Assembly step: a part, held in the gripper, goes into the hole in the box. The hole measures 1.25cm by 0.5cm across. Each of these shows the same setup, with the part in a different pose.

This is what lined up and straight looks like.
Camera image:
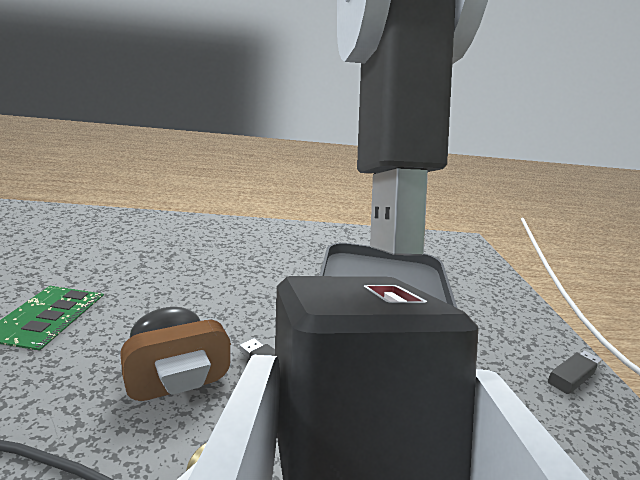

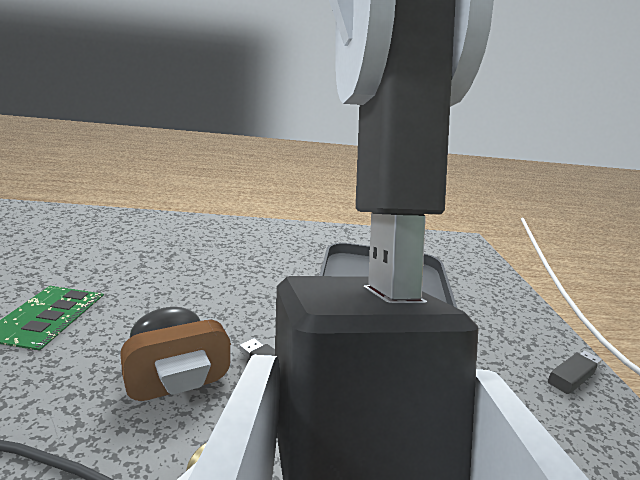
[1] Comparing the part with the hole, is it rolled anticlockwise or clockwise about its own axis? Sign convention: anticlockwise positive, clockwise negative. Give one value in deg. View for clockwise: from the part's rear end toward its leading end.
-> 0.0

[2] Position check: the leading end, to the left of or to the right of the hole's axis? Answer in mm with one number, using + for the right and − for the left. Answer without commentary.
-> 0

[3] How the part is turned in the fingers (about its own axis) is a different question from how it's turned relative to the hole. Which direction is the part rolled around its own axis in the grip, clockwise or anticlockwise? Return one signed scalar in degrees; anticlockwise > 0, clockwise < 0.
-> 0.0

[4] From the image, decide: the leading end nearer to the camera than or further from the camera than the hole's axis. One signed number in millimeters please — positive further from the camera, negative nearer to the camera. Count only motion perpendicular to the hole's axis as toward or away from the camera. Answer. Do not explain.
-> 0
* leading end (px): (392, 292)

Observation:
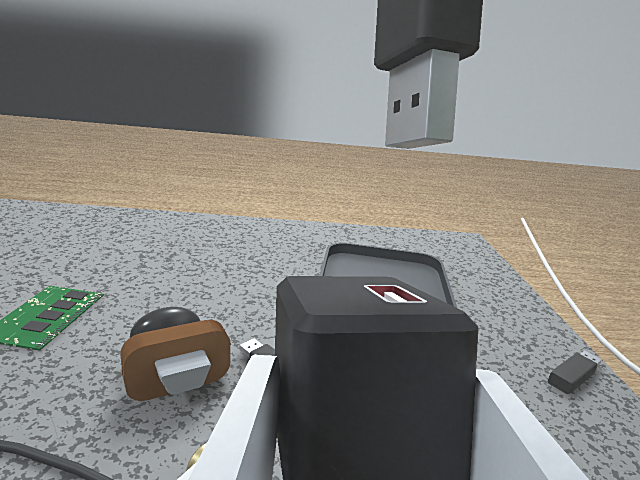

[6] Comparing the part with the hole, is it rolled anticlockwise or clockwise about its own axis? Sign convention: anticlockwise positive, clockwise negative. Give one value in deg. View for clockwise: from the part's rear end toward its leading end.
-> 10.0

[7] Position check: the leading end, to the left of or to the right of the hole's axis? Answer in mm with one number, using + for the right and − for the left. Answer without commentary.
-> 2

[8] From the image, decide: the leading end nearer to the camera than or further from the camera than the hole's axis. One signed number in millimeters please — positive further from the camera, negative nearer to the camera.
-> 1
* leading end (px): (416, 144)

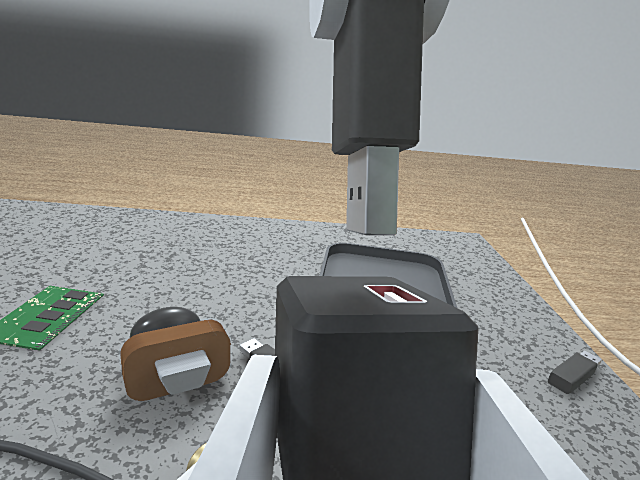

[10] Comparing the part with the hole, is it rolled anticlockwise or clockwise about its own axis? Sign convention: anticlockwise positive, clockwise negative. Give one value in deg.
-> -0.7

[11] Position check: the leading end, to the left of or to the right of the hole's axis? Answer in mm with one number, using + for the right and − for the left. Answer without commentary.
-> -4

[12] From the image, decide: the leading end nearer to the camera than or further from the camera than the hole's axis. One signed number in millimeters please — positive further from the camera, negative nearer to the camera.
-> -2
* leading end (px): (369, 233)

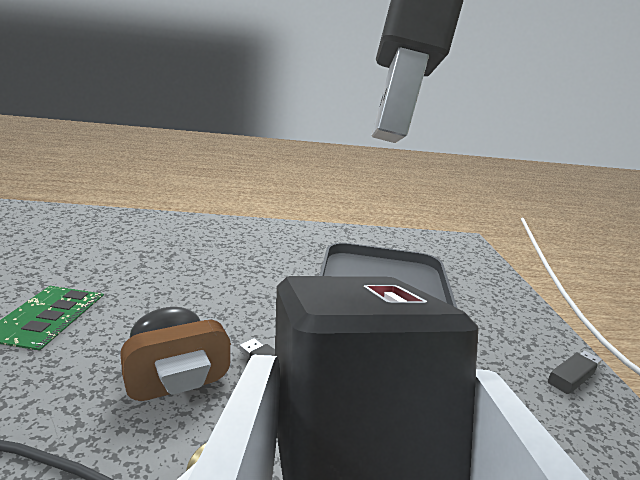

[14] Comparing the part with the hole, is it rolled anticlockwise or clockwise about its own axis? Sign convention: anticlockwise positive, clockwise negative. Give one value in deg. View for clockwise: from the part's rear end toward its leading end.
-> -11.0

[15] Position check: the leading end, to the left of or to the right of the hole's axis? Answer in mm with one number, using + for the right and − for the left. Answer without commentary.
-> -2

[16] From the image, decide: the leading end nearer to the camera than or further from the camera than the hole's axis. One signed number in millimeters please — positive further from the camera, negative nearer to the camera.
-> 4
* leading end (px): (387, 137)

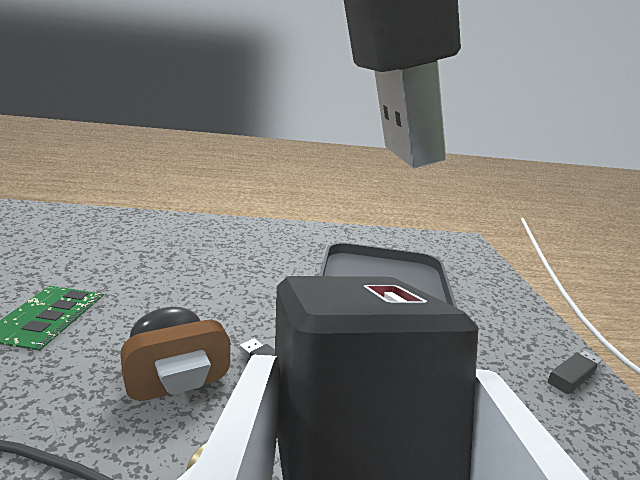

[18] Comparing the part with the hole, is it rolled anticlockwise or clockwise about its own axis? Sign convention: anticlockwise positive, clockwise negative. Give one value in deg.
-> -2.5

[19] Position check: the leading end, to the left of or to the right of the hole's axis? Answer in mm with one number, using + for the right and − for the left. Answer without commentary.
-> 2

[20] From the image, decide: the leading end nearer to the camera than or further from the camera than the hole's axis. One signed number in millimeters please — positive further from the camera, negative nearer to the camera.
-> -6
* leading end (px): (413, 153)

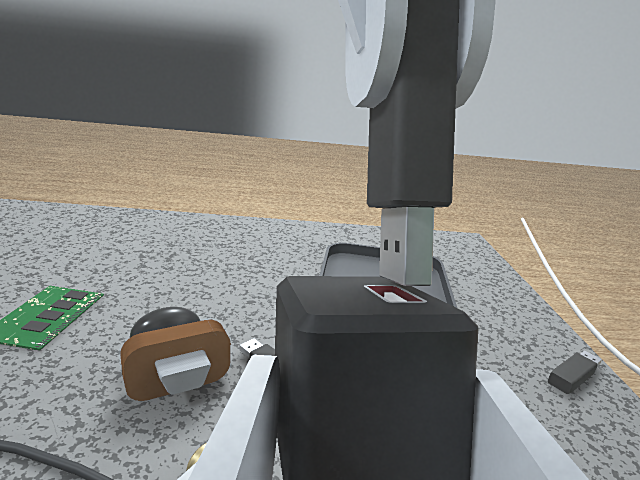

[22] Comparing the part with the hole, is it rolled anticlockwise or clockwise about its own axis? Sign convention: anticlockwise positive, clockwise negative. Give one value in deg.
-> 1.1

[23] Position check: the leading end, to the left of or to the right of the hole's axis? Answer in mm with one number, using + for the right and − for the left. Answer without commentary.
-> 2

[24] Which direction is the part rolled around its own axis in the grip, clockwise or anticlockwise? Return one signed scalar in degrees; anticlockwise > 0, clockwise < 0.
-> -0.6

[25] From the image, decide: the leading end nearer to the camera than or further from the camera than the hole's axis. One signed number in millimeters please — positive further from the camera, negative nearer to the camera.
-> 5
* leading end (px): (403, 281)
